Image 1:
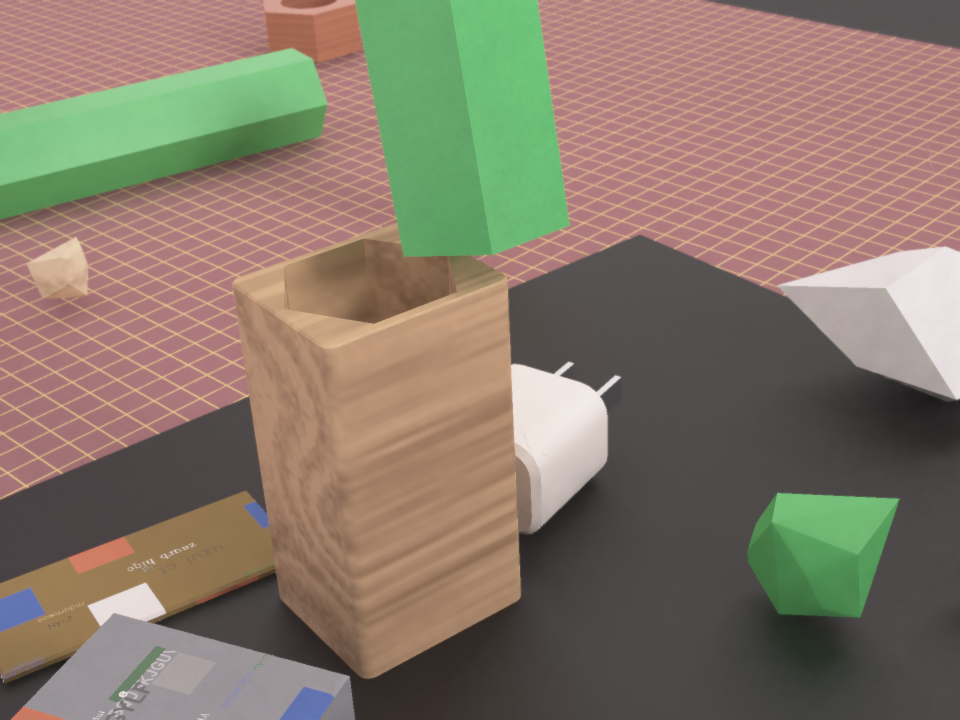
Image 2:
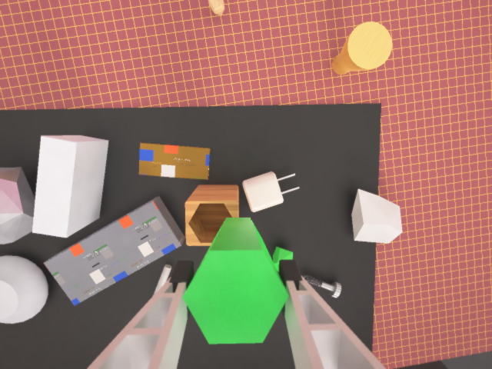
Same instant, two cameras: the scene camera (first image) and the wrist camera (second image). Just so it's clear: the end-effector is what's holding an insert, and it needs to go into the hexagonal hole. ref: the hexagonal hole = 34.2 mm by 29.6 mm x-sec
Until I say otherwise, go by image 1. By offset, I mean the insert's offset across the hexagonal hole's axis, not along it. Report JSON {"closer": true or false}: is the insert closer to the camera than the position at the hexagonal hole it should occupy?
{"closer": false}
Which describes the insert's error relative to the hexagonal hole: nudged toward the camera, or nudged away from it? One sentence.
It's nudged away from the camera.
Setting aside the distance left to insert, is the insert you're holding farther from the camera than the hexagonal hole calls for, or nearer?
Farther
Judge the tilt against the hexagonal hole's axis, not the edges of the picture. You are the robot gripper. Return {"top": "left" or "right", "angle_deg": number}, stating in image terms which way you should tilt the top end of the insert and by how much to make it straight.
{"top": "right", "angle_deg": 6}
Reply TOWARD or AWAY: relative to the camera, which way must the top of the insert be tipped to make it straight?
TOWARD
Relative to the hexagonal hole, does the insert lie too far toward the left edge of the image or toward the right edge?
It lies too far toward the right edge.
